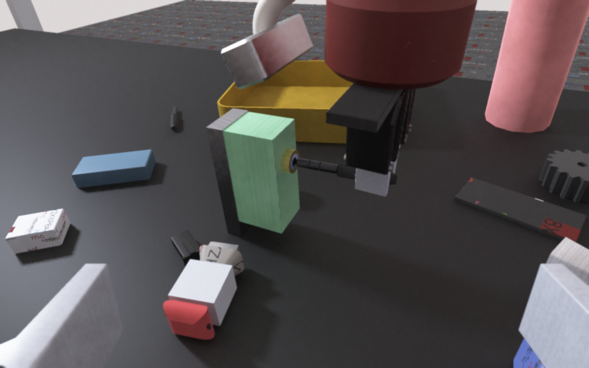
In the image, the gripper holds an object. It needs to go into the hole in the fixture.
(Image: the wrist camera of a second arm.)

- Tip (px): (296, 162)
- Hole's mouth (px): (294, 161)
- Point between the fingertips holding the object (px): (374, 183)
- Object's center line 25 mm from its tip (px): (331, 168)
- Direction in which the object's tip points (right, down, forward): [-0.95, -0.18, 0.26]
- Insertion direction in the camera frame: [-0.90, -0.20, 0.39]
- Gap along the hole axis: 1.9 mm
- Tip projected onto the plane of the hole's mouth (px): (294, 161)
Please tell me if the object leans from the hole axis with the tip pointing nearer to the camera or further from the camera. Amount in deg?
8° nearer
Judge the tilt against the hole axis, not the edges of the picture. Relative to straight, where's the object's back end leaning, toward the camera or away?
It's leaning away from the camera.
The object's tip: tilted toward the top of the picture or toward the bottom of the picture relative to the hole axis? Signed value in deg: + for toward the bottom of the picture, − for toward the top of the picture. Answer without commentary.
2
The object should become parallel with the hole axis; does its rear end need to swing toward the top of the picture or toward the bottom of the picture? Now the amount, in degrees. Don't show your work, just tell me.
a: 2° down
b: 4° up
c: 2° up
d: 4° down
a
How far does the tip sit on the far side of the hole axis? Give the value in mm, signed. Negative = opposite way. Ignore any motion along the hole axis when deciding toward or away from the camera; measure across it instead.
0.0
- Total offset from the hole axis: 0.0 mm
